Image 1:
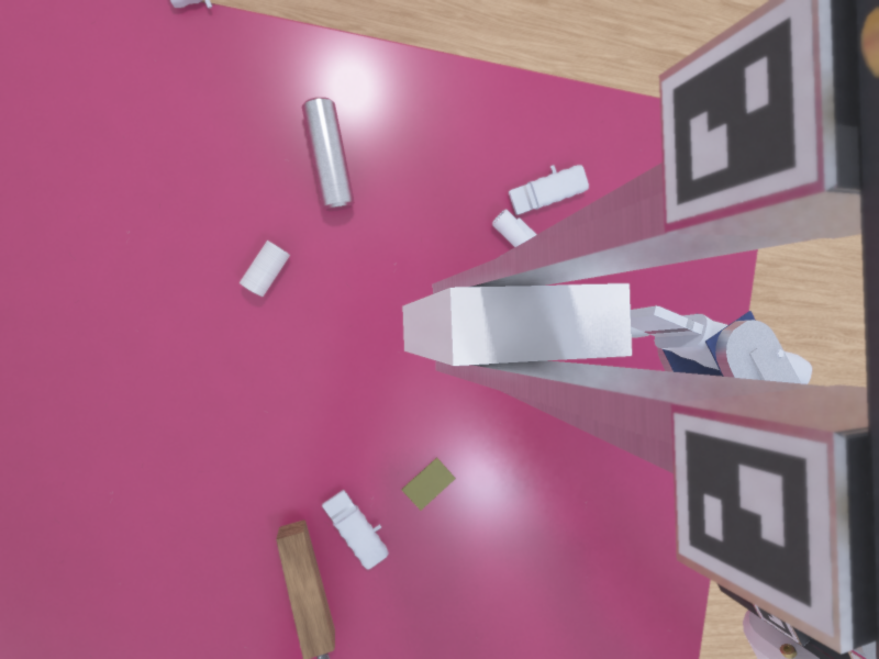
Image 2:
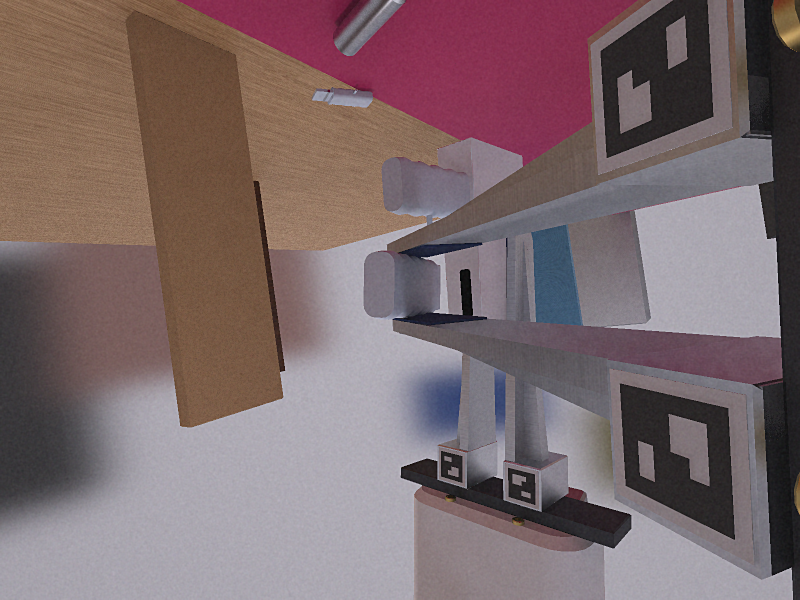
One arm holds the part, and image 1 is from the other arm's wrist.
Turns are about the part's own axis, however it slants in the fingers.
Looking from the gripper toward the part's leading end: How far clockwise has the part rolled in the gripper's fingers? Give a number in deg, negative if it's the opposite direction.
4
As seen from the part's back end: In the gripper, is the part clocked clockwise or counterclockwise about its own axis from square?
clockwise
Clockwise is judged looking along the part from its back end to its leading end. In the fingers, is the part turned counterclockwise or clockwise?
clockwise
